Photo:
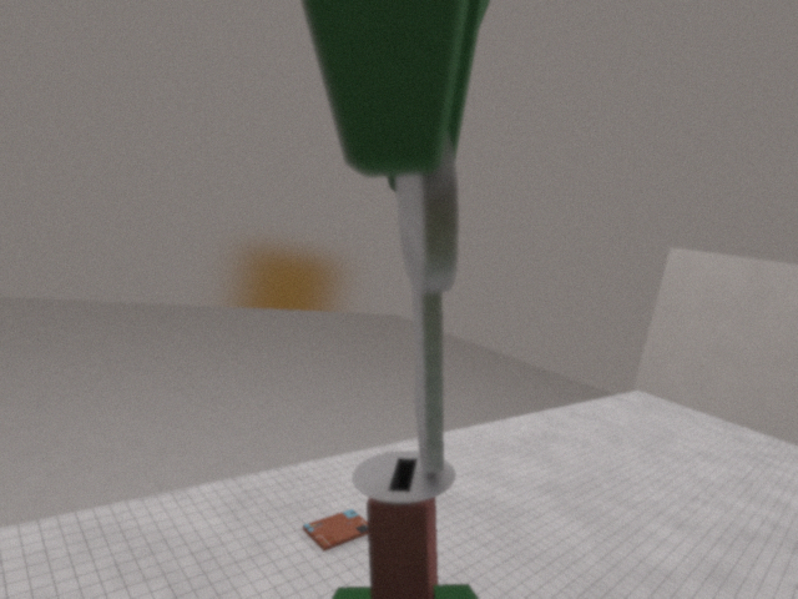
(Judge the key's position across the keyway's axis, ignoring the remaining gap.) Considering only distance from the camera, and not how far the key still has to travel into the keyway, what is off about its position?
It is too far from the camera
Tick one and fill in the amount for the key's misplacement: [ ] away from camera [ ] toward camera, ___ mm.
Away from camera, 1.4 mm
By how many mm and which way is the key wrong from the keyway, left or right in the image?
3.8 mm right
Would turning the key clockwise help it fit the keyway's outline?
Yes.
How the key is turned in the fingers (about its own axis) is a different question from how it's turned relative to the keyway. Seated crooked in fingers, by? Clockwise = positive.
-16.4°
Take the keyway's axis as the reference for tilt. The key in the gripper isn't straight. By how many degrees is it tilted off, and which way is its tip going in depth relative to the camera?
18.1°, tip away from the camera
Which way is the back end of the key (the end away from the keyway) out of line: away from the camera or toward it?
Toward it
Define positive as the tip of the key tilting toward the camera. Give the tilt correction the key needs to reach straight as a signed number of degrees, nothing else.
18.1
